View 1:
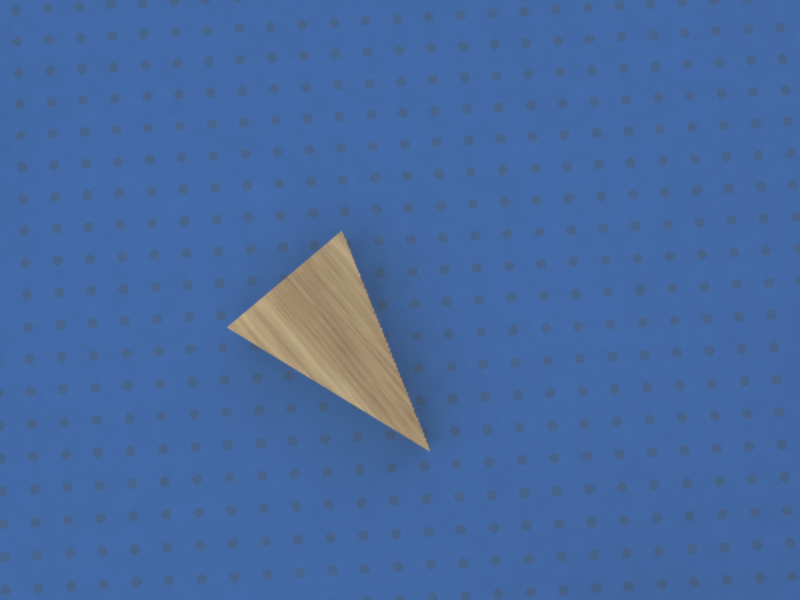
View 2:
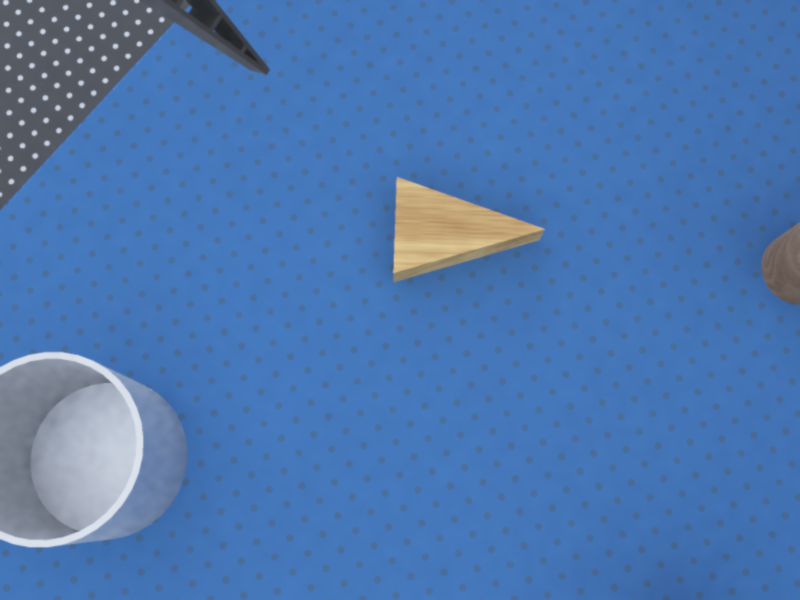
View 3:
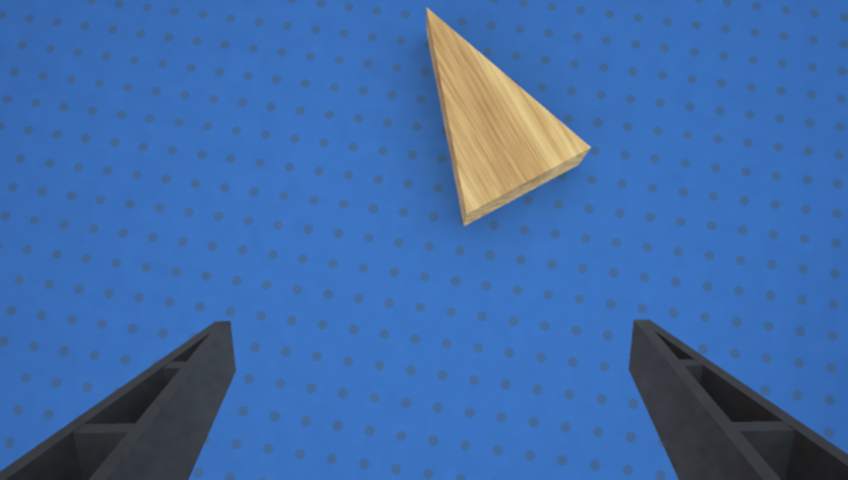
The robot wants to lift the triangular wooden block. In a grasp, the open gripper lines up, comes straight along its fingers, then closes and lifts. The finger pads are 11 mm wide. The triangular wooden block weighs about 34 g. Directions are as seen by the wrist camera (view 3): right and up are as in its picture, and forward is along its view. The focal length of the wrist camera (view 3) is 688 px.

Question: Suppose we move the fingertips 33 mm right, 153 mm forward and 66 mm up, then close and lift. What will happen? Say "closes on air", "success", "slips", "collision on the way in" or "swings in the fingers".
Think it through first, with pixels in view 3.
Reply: Open fingertips: (413, 130) and (599, 129)
Their height above the table: 13 mm
Way in: clear.
The fingers overlap it by 15 mm from their tips.
Width at the pads: 56 mm
Once gripped, the pads press on it about 5° from head-on.
Weight: about 34 g
Center of mass: (491, 130)
The pads can hold that.
Answer: success

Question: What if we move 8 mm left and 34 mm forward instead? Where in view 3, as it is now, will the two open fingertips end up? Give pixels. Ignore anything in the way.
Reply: (238, 324) and (555, 323)

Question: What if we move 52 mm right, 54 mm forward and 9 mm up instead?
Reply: (480, 281) and (763, 279)

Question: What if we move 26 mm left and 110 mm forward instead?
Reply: (247, 298) and (464, 297)

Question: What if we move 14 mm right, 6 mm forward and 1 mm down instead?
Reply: (309, 345) and (691, 344)

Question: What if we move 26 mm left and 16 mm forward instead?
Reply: (133, 336) and (488, 334)

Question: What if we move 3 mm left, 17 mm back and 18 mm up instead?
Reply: (188, 255) and (643, 252)

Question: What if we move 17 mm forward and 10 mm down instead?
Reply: (255, 380) and (607, 378)

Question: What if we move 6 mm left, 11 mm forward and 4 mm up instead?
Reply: (218, 317) and (586, 315)
